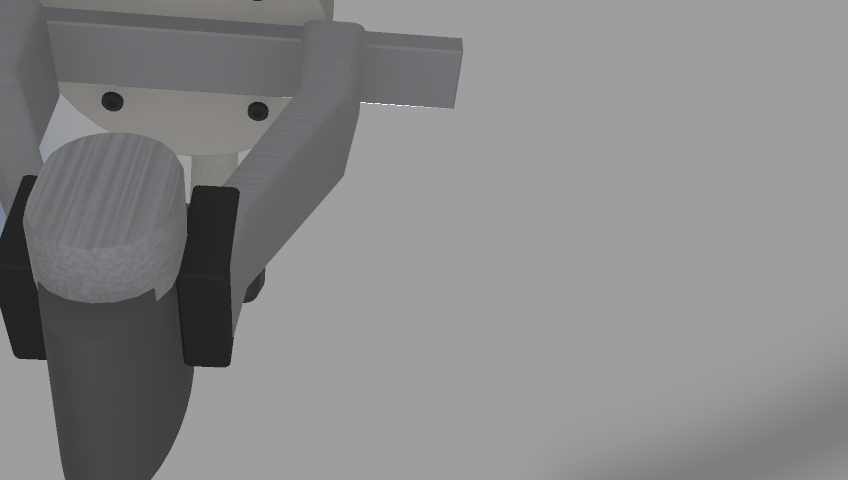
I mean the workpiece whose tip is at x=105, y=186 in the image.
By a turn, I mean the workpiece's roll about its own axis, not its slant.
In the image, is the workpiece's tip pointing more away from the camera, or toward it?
Toward
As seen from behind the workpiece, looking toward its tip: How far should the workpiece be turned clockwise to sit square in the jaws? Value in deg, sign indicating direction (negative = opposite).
+1
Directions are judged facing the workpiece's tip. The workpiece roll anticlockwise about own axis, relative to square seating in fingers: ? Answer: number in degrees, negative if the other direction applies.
-1
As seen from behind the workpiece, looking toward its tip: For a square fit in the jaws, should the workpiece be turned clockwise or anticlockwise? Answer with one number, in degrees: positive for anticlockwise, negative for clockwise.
-1
